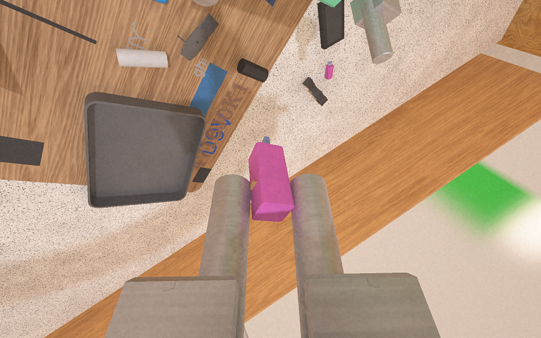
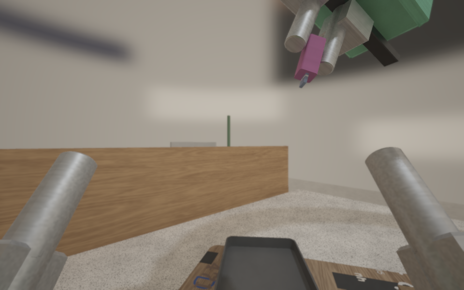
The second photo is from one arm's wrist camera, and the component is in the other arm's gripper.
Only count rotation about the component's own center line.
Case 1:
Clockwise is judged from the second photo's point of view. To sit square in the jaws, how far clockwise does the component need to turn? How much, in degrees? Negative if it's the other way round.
22
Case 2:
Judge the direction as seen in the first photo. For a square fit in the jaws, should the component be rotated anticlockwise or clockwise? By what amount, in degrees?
anticlockwise, 22°
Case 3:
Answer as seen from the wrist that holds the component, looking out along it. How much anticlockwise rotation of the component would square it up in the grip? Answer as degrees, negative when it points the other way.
22
